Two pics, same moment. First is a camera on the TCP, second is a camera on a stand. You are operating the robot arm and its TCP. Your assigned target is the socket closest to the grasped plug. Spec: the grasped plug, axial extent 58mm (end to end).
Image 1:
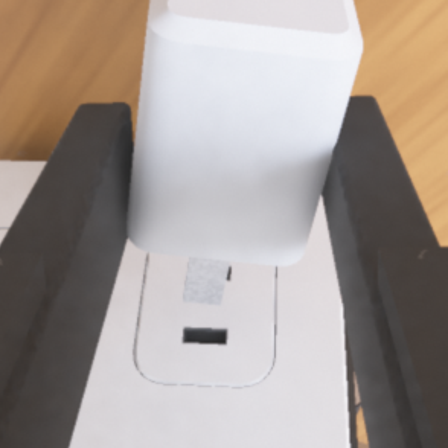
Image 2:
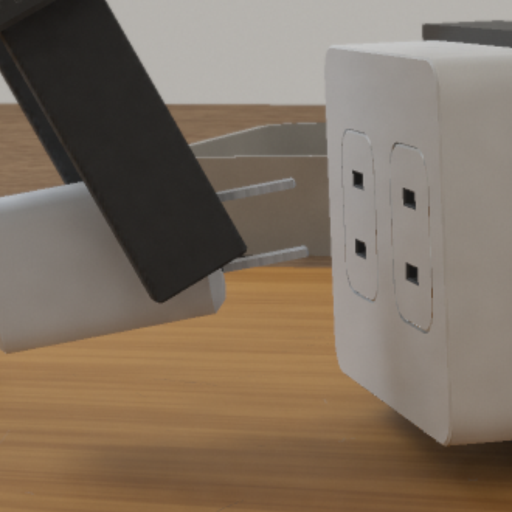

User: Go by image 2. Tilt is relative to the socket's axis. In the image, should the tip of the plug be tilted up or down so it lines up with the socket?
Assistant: down

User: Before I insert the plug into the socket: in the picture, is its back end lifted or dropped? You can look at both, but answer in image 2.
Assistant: Dropped

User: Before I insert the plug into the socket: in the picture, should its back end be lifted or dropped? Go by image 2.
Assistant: Lifted

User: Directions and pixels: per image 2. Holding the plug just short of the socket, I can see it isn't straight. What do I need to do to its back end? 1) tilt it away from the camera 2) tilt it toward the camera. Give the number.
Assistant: 2
